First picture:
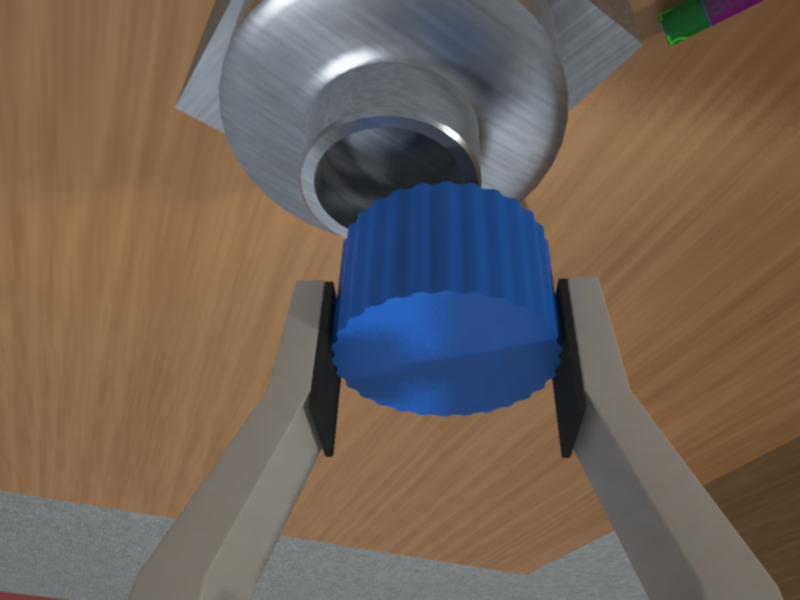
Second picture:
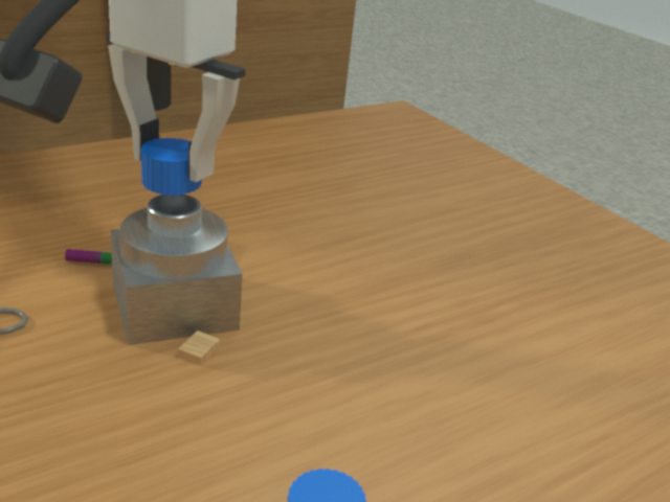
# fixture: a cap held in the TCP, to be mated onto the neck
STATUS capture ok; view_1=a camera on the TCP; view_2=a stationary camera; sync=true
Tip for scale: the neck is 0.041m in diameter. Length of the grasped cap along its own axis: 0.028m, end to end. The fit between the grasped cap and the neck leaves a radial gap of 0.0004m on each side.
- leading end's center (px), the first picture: (444, 257)
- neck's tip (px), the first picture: (389, 188)
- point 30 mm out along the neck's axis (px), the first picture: (382, 294)
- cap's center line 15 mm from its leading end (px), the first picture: (445, 311)
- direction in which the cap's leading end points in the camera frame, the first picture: [0.03, -0.79, 0.61]
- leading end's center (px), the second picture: (171, 182)
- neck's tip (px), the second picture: (174, 204)
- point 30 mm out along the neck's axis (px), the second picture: (174, 168)
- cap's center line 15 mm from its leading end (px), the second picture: (171, 164)
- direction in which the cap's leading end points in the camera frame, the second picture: [-0.10, 0.86, 0.50]
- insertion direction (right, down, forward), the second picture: [-0.10, 0.86, 0.50]
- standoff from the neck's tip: 11.1 mm
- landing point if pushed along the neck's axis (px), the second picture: (171, 194)
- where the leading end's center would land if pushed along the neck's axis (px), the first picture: (444, 222)
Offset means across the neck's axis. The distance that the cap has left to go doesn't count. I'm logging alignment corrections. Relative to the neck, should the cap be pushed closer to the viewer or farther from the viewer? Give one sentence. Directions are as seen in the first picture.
It should be pushed closer to the viewer.
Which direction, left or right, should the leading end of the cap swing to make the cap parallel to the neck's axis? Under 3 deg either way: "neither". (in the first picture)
neither
